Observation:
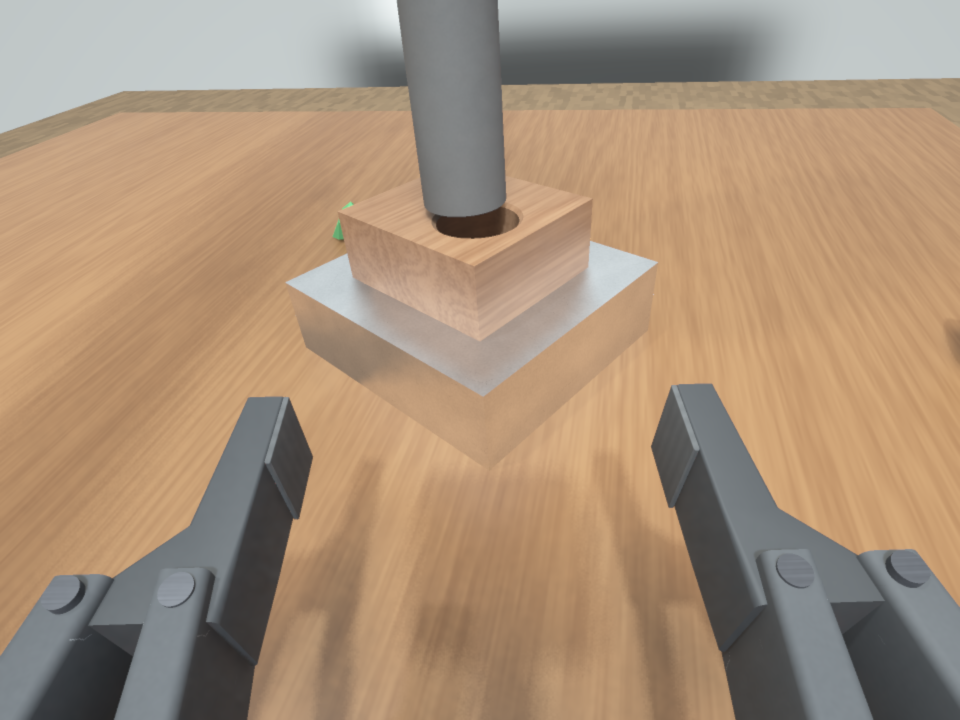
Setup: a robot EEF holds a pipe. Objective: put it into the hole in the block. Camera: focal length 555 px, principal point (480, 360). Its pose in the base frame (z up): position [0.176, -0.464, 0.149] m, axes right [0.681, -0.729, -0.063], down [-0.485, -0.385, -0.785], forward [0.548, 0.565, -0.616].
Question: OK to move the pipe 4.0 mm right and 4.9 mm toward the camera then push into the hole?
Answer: Yes. It's already straight, so go ahead.

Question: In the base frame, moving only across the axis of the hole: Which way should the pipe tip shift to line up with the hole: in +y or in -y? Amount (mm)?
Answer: -y, 6.3 mm

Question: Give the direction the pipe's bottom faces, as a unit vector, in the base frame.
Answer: [-0.01, -0.02, -1.00]

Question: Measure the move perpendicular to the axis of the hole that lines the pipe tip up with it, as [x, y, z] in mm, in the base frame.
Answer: [-0.6, -6.3, 0.0]

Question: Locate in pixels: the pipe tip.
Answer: (465, 200)

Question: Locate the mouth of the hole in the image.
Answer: (477, 218)

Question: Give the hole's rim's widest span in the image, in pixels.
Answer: 84 px

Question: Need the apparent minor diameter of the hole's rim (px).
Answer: 35 px

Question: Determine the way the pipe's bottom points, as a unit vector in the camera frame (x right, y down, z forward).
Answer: [0.07, 0.80, 0.59]

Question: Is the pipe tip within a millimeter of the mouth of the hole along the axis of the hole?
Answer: no

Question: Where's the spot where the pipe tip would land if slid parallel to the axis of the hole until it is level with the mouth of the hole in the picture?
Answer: (466, 213)

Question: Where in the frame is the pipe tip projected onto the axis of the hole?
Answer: (476, 204)
